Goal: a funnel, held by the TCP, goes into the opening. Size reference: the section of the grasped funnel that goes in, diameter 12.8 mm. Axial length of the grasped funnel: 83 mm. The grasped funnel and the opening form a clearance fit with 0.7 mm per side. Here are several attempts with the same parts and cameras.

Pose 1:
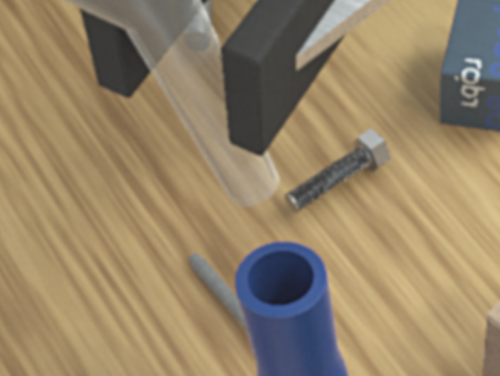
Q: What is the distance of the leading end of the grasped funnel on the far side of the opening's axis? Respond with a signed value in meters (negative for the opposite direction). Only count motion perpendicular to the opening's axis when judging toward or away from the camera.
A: 0.001
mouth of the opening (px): (280, 277)

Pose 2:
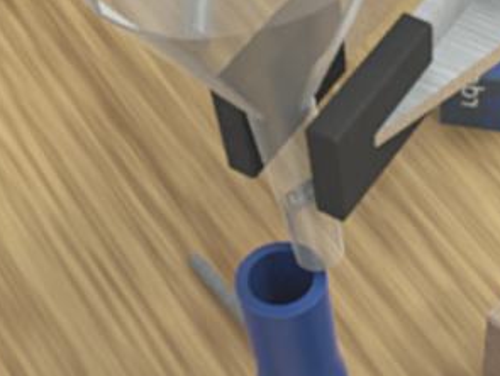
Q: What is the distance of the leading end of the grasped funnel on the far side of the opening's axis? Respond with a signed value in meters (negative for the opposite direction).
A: 0.003
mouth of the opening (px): (280, 277)

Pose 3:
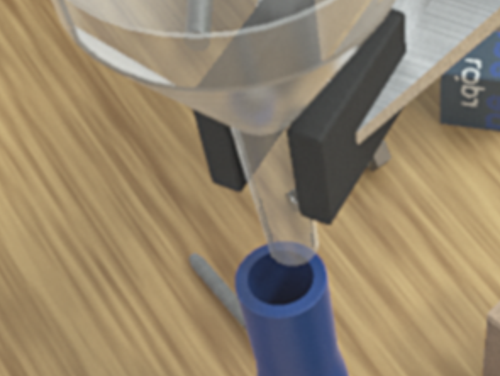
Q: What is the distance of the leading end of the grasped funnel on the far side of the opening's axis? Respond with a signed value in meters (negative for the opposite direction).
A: 0.002
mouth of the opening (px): (280, 277)

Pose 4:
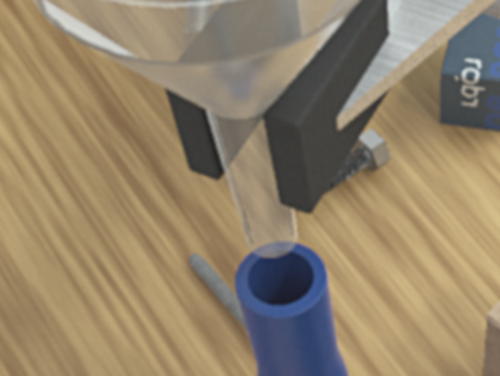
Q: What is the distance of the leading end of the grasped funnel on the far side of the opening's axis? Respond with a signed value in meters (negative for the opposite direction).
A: 0.000
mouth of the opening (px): (280, 277)

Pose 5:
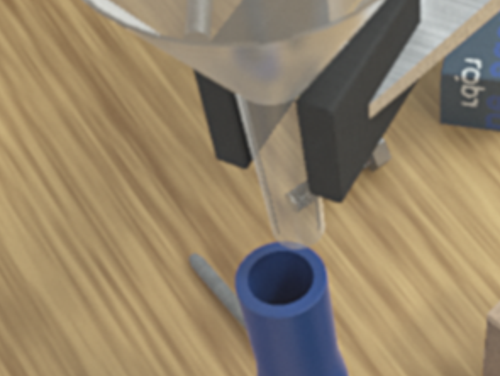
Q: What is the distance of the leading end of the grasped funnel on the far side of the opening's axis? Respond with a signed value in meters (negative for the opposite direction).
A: -0.002
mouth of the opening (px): (280, 277)

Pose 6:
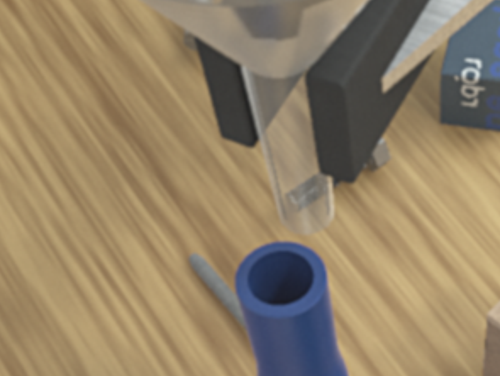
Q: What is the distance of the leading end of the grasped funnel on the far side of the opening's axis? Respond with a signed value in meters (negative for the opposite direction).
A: -0.007
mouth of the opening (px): (280, 277)

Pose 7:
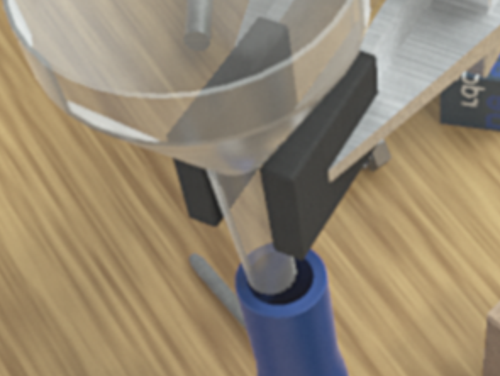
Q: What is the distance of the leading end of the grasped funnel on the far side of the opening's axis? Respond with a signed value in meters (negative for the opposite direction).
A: 0.001
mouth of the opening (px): (280, 277)

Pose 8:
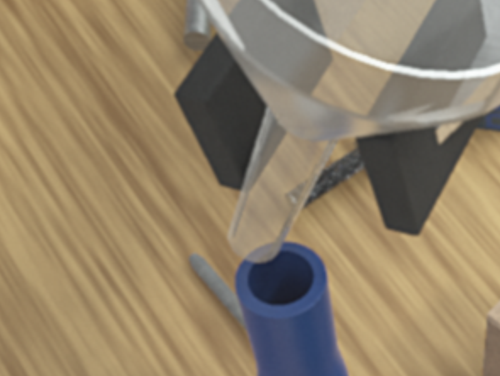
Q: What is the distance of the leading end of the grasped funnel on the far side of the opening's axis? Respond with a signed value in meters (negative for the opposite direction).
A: -0.005
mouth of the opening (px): (280, 277)
